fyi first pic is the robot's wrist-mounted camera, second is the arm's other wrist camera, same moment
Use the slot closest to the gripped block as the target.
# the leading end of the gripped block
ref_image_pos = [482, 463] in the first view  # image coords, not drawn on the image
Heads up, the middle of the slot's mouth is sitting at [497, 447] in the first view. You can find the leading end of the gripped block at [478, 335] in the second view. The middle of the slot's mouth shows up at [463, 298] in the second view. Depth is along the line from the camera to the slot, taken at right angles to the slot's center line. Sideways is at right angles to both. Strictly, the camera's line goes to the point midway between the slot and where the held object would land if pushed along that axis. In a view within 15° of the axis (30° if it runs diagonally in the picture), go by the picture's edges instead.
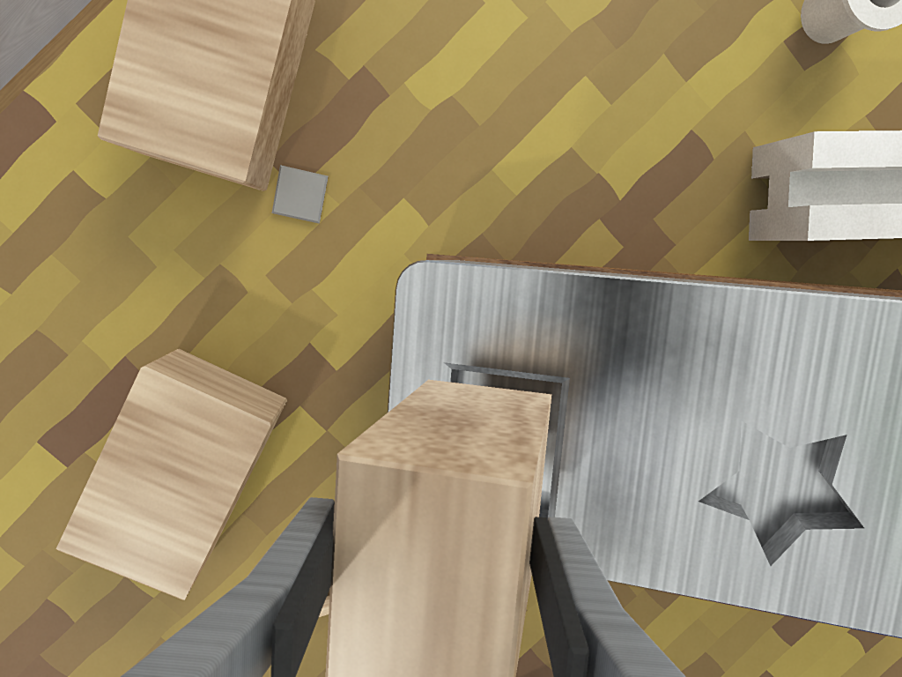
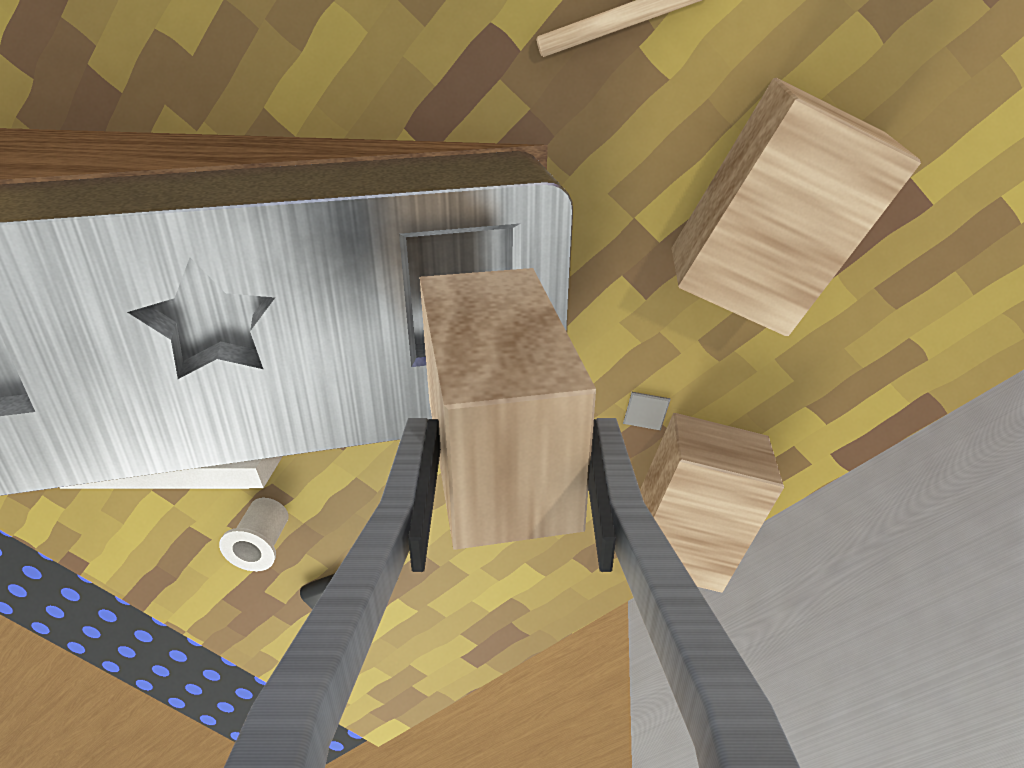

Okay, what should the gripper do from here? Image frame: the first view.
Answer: Swing the gripped block's back end 2° left, pivoting on its tip. Move the gripped block 1 mm right and 2 mm away from the camera. Then slide it straight in.
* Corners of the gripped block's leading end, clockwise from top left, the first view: [431, 381], [548, 396], [533, 544], [420, 525]
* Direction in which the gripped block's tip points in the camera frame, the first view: [0.20, -0.13, 0.97]
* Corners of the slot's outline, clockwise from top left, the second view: [406, 239], [514, 230], [514, 349], [417, 361]
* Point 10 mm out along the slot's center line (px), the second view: [469, 313]
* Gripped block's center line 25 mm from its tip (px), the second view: [493, 384]
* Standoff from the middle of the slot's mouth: 20 mm
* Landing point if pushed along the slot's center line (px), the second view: [465, 303]
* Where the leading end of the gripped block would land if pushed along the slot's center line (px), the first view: [496, 440]
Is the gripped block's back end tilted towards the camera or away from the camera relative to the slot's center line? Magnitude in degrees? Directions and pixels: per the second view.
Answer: 1° towards
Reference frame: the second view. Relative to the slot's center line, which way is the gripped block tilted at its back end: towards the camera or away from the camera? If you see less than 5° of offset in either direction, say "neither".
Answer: neither
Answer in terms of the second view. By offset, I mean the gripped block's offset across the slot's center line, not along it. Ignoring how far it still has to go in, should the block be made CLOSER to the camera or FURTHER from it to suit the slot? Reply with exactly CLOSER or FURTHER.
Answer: CLOSER
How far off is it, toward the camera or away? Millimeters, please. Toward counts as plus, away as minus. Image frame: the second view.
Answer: -2 mm
